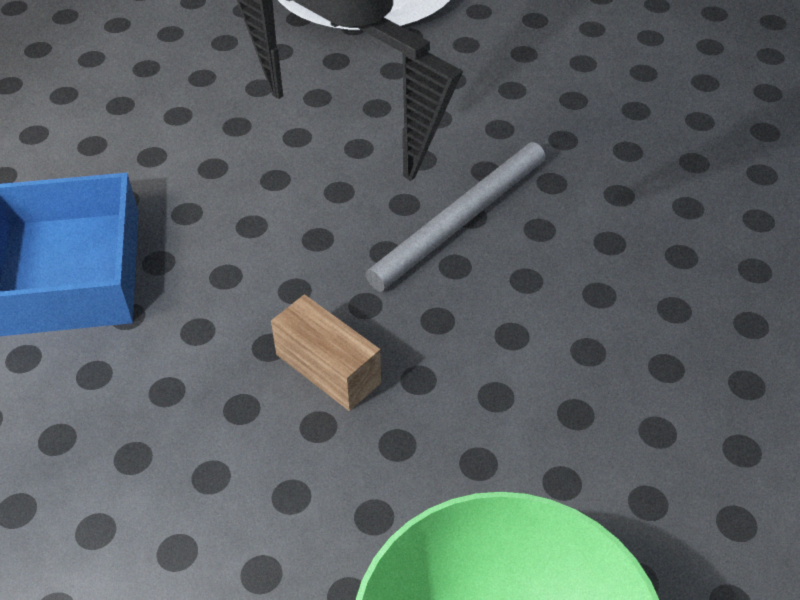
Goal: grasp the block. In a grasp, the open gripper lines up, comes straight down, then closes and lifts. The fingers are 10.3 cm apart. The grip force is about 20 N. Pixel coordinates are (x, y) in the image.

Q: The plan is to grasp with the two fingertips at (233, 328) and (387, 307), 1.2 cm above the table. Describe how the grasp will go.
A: It slips out as the fingers close.
